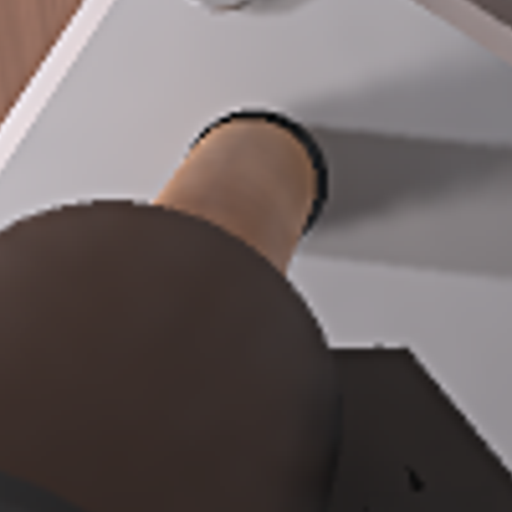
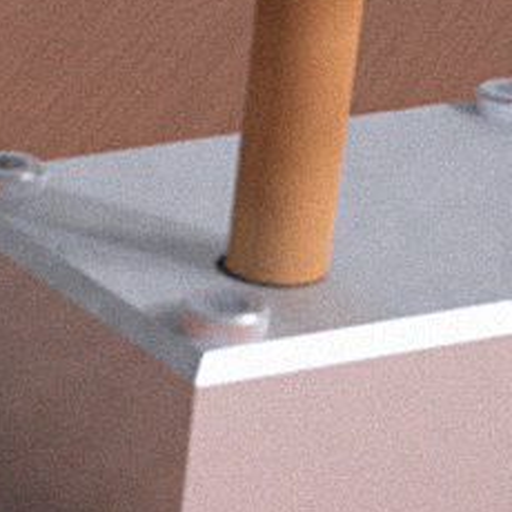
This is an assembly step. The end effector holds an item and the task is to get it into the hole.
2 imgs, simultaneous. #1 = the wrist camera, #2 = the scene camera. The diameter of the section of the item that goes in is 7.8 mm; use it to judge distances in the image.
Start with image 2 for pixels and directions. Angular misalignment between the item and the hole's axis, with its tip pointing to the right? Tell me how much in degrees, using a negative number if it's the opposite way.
0
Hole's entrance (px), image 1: (255,181)
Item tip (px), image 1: (249,184)
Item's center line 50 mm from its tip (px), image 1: (106,438)
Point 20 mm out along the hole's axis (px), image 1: (215,255)
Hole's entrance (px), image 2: (271,267)
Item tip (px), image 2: (276,266)
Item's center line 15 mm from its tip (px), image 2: (299,80)
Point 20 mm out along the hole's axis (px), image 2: (301,18)
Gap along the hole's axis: 0.1 mm
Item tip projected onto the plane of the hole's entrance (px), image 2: (276,267)
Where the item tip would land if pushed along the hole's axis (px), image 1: (249,183)

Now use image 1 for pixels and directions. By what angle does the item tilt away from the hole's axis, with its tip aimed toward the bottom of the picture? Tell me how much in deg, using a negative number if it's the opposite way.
0
